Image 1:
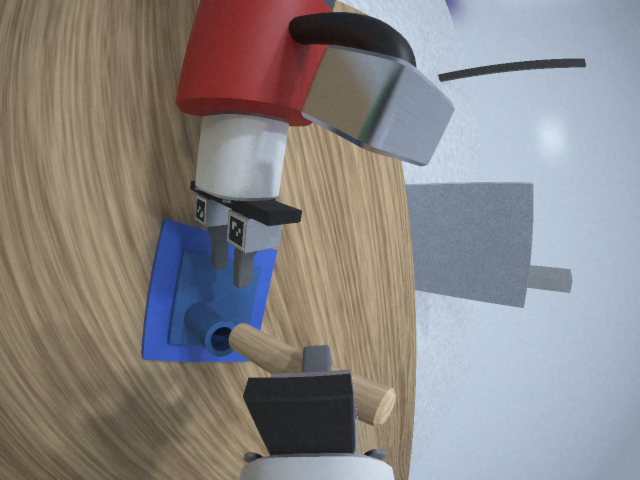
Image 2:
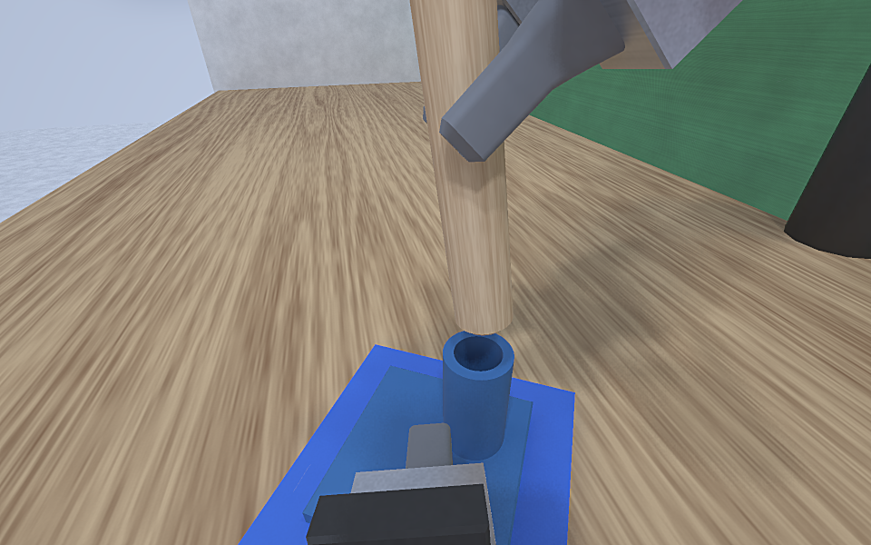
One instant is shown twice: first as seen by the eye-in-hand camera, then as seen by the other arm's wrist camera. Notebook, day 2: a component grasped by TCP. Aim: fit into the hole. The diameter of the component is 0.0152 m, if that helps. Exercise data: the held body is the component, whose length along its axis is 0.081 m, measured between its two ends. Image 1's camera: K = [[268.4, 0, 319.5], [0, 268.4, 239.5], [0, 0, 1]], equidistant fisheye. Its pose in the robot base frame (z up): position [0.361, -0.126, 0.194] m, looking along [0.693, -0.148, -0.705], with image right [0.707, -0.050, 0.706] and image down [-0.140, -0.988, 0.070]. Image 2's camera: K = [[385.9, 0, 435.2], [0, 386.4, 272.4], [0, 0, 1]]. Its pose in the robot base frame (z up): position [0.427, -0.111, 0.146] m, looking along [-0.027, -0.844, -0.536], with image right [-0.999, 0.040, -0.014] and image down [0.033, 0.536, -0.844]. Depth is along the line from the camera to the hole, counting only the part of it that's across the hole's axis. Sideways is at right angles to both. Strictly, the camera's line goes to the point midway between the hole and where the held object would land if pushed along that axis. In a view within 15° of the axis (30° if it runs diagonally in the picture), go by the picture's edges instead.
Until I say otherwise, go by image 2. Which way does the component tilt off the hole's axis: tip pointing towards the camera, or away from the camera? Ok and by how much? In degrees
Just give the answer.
Towards, 2°

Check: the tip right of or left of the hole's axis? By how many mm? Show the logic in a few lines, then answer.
Tip at (484, 321), hole at (478, 352)
Gap along the axis ≈ 22.2 mm
Pushed straight in, it lands at (480, 379)
Its miss has a component of 3.8 px right
Scale that way ≈ 3.27 px/mm
Offset = 3.8 / 3.27 = 1.2 mm
So: Right, 1.2 mm

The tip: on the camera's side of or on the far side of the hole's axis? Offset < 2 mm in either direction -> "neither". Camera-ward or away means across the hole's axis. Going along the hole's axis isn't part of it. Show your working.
Image 2: tip at (484, 321), hole at (478, 352)
Image 1: tip at (239, 336), hole at (222, 339)
Let g be the gap along the axis, d the offset away from image 2's camera, and s the offset to the right in image 2
s ≈ 1.2 mm
In image 2 it looks 8.4 mm out along the axis: 0.72 g + 0.69 d = 8.4
In image 1 it looks -6.8 mm across the axis (down is positive): 0.7 d + 0.72 s = -6.8
Solving: g = 22.2 mm, d = -10.9 mm
So: Camera's side
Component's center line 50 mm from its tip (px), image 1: (316, 378)
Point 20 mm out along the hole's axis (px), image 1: (239, 353)
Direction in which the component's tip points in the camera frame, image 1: [-0.79, -0.11, 0.60]
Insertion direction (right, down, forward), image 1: [-0.71, -0.07, 0.71]
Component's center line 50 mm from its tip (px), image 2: (465, 123)
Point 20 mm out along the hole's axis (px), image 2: (481, 302)
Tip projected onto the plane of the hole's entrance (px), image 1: (220, 322)

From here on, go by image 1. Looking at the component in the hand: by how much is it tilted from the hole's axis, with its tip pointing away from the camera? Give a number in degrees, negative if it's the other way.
-7

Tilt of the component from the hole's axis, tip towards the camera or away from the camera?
Towards
